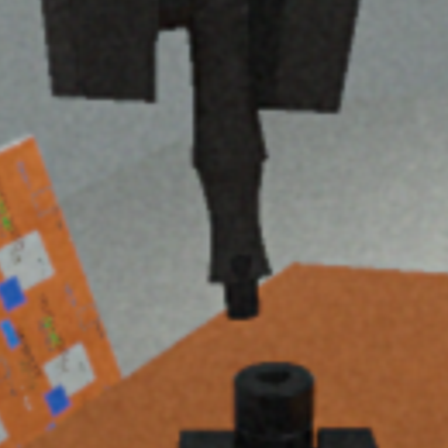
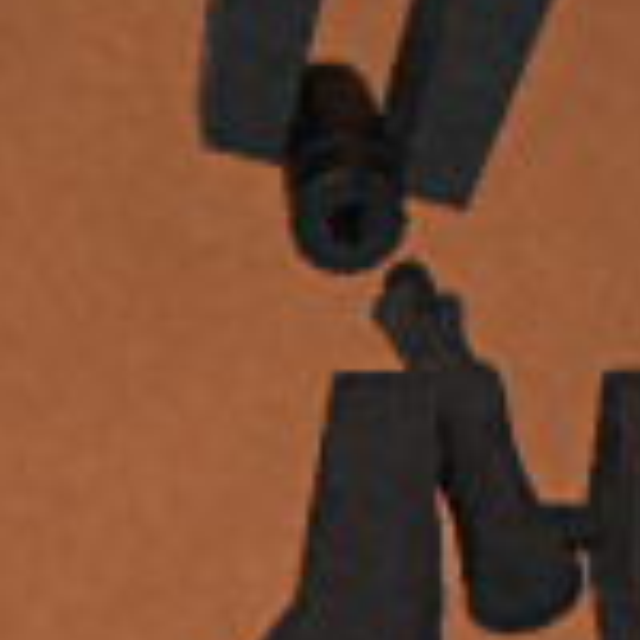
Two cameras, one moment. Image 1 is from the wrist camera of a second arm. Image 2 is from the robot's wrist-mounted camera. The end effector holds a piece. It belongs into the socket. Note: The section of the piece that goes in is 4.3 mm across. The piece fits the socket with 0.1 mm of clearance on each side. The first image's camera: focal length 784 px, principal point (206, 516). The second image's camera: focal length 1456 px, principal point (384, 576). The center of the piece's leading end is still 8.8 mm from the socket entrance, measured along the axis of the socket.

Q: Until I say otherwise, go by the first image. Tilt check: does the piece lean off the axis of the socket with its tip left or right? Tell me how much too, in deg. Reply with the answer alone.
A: 3.9 degrees right

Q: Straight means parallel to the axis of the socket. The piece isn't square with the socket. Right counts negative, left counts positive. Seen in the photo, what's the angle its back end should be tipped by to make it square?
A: -3.9°

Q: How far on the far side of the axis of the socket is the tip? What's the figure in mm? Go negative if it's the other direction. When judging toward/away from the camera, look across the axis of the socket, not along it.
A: -0.9

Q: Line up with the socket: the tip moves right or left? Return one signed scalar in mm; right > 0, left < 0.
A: 3.9

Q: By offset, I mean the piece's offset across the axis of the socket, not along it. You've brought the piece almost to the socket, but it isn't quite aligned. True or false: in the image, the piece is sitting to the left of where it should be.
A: True

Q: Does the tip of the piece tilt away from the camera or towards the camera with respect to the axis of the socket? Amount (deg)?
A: 0.6 degrees away
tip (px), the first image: (243, 314)
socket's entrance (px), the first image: (273, 376)
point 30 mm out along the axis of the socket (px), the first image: (275, 125)
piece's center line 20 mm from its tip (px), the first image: (227, 141)
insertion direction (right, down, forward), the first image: [0.04, 0.83, 0.56]
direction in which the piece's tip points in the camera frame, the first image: [0.11, 0.82, 0.56]
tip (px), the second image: (405, 279)
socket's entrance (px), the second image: (349, 226)
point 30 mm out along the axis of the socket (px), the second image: (394, 423)
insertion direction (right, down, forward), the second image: [-0.13, -0.68, 0.72]
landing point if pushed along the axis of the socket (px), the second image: (391, 228)
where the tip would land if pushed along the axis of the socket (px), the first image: (244, 380)

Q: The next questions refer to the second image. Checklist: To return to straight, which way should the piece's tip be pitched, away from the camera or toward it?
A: The tip should be pitched 1.6° away from the camera.

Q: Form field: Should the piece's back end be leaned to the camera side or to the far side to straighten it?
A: The back end should be leaned 1.6° to the camera side.
